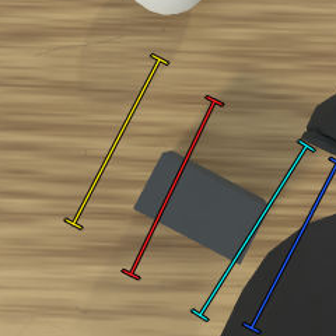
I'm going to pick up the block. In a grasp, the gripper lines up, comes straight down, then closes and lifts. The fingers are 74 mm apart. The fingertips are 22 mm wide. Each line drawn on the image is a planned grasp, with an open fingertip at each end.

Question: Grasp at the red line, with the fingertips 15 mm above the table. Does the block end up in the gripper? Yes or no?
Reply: Yes
